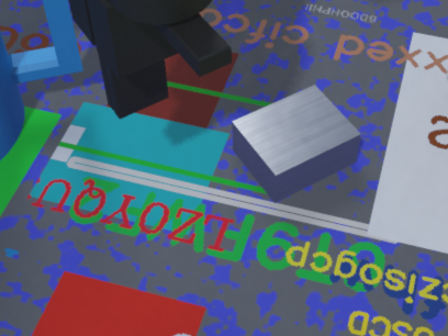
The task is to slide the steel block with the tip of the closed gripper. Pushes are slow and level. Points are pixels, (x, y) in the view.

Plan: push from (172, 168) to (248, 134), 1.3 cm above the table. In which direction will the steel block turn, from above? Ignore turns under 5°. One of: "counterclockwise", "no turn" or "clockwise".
clockwise

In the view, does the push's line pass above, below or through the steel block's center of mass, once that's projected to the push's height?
Above it

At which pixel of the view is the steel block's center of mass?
(295, 142)

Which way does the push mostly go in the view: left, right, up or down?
right
